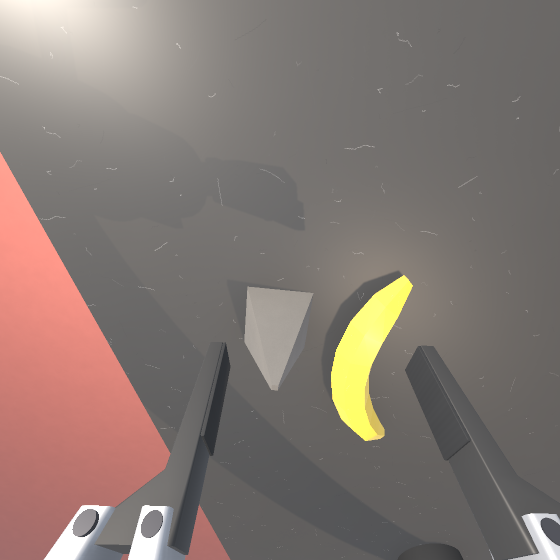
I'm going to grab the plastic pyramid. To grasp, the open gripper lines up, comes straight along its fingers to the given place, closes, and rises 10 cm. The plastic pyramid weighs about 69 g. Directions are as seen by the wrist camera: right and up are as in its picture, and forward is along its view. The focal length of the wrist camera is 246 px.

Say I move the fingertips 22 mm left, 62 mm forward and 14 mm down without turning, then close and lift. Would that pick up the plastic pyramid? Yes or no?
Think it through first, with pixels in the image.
Open fingertips: (215, 347) and (328, 349)
Their height above the table: 43 mm
Way in: clear.
The fingers overlap it by 31 mm from their tips.
Width at the pads: 25 mm
Once gripped, the pads press on it about 20° from head-on.
Weight: about 69 g
Center of mass: (276, 332)
The pads can hold that.
Answer: Yes
